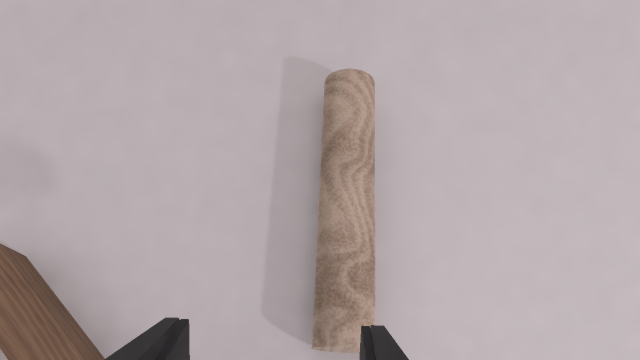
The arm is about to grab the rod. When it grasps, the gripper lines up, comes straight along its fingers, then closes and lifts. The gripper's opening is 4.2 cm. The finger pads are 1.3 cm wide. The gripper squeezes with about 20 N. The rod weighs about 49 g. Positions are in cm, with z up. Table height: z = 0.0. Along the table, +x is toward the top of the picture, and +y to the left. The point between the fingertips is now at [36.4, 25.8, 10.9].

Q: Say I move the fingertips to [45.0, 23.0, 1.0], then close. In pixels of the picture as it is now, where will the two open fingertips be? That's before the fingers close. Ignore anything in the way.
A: [309, 184] and [392, 187]

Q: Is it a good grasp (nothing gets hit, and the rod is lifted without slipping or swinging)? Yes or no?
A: Yes
